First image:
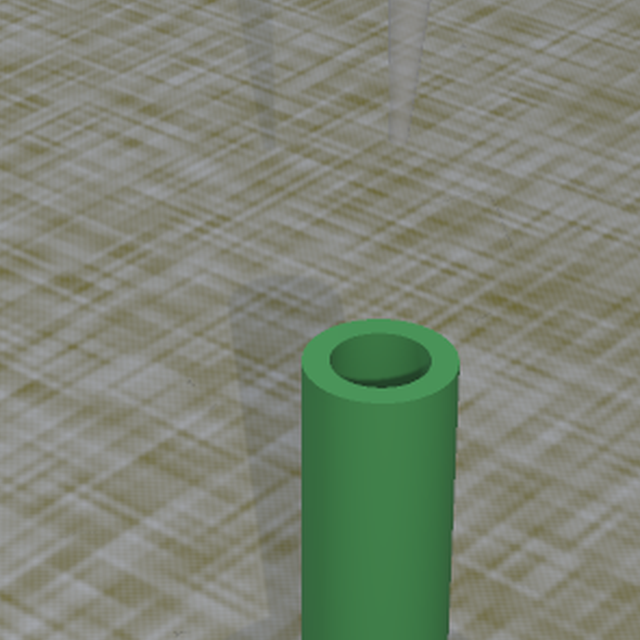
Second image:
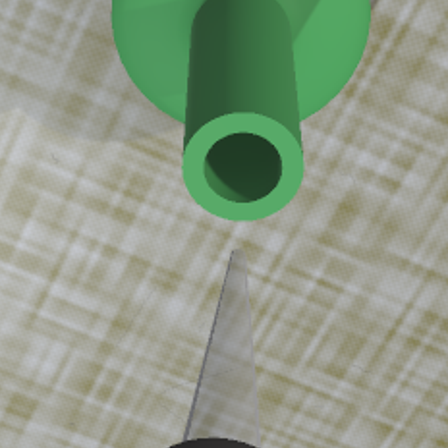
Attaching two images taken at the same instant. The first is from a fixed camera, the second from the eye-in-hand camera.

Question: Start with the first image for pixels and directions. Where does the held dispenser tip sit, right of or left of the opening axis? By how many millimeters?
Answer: Right, 1.4 mm
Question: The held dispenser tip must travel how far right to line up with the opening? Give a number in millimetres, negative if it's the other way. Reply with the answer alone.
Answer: -1.4
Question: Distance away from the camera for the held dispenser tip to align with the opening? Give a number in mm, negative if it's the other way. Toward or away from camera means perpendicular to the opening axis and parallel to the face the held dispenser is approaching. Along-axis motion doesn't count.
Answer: -0.5
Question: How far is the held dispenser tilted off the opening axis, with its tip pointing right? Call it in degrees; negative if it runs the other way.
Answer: -2.6
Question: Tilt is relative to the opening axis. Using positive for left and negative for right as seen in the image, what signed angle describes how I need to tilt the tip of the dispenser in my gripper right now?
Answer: -2.6°
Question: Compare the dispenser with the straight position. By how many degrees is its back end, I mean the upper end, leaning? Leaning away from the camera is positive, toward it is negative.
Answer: +2.2°
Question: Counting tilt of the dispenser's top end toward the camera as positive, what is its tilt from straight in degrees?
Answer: -2.2°
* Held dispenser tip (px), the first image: x=398, y=141
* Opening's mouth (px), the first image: x=380, y=360
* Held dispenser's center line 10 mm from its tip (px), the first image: x=405, y=52
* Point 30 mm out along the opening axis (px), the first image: x=385, y=115
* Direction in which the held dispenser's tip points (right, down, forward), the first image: [-0.04, 0.85, 0.53]
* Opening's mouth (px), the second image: x=242, y=168
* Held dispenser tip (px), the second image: x=238, y=255
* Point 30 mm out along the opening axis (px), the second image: x=244, y=277
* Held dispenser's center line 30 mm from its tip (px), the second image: x=226, y=387
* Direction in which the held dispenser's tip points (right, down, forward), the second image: [0.08, -0.46, 0.88]
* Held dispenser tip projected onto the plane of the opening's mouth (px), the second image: x=237, y=159
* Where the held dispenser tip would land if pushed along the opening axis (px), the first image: x=393, y=357
